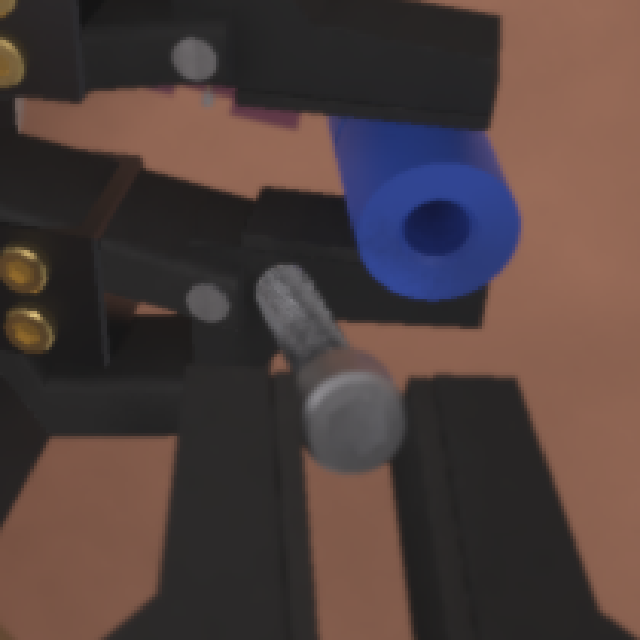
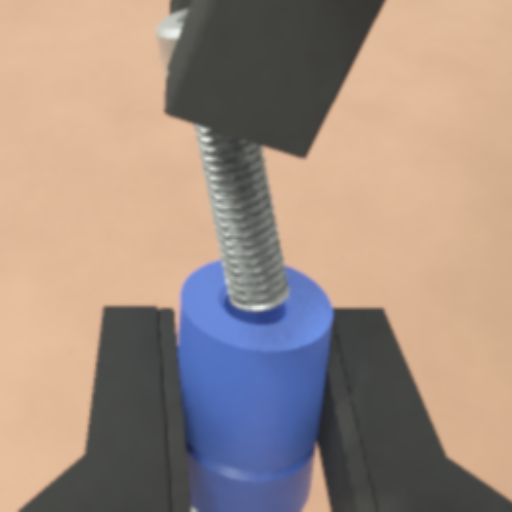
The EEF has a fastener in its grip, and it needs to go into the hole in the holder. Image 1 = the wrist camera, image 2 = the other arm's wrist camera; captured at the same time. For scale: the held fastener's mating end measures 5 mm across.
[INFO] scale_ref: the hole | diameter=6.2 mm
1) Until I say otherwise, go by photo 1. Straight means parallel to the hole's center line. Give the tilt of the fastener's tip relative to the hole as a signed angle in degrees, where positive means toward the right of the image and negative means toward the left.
-10°
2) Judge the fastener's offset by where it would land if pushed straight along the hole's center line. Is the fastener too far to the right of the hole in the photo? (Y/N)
N
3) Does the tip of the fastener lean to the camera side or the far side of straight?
It leans to the far side, by 11°.
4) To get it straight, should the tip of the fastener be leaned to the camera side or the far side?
Lean it 11° to the camera side.
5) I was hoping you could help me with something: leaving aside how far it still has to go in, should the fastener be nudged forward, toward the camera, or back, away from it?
back
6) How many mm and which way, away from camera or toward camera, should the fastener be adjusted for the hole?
6 mm away from the camera.
